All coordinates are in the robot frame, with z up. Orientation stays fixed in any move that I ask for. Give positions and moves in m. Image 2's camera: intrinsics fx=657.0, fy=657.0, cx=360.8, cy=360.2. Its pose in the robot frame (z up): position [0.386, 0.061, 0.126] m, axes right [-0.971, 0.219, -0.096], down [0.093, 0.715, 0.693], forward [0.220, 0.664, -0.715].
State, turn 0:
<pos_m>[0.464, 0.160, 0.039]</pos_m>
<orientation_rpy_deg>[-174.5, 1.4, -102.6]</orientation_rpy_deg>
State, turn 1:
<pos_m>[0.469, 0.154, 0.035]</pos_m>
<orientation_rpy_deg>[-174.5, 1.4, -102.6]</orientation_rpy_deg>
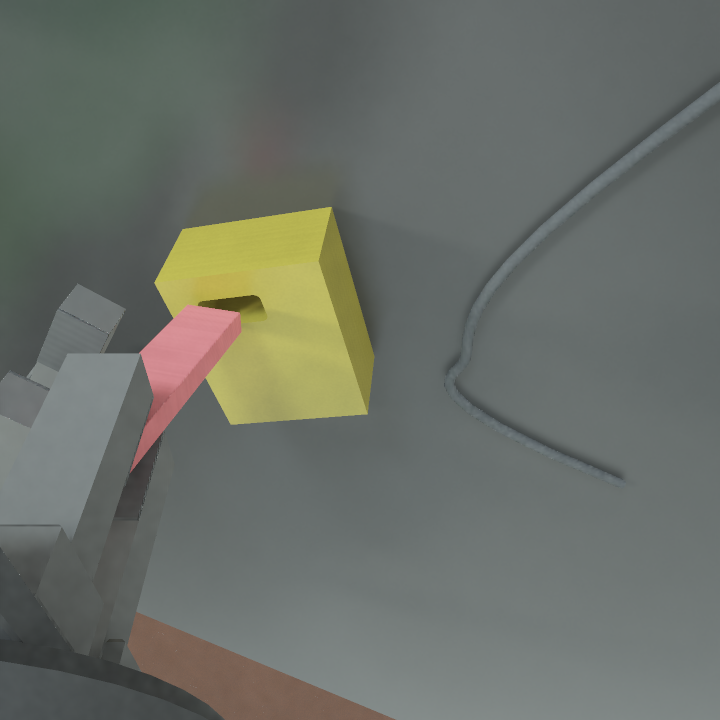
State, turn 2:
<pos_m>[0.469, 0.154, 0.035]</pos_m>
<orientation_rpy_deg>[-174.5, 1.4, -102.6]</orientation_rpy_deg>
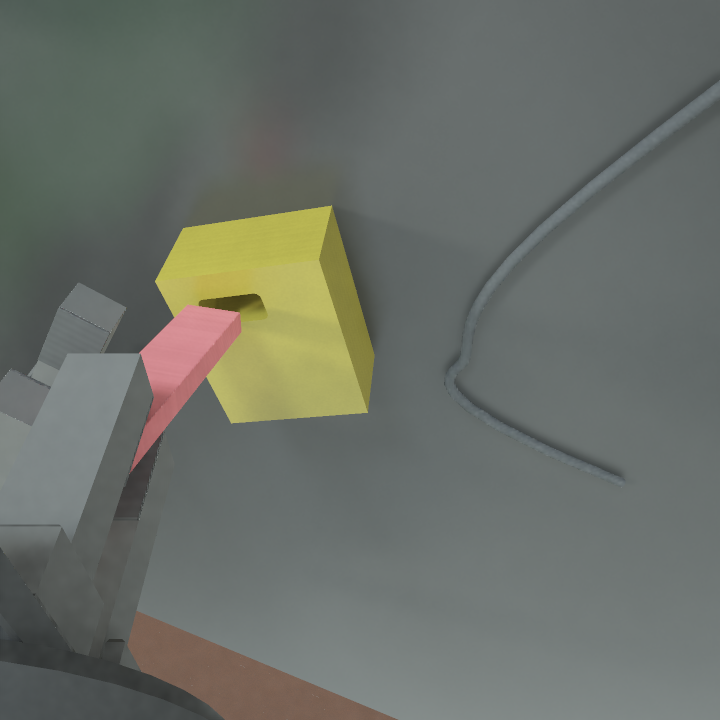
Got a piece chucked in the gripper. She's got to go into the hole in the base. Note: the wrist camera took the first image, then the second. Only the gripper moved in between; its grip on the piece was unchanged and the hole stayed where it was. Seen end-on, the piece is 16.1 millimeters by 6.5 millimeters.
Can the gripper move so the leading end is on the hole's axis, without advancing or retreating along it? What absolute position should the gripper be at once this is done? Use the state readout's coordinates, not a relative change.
[0.465, 0.155, 0.035]

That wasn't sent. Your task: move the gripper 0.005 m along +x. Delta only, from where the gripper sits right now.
[0.005, 0.000, 0.000]
